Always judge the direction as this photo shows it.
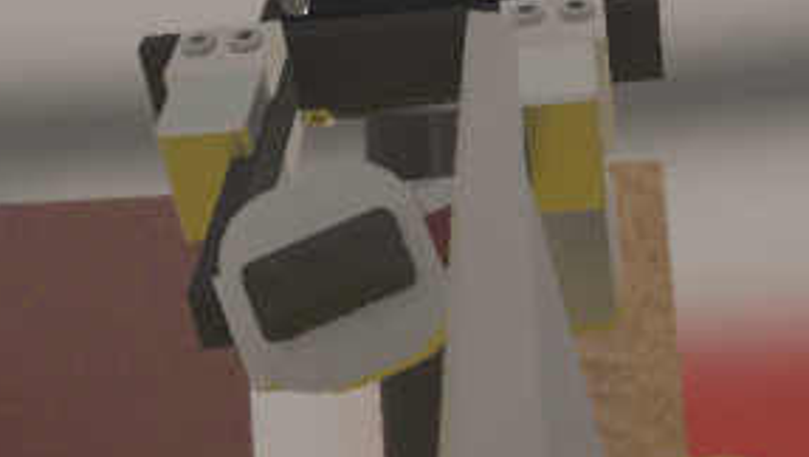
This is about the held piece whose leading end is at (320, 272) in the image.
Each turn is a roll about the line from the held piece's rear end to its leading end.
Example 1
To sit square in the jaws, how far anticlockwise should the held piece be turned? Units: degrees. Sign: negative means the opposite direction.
-19
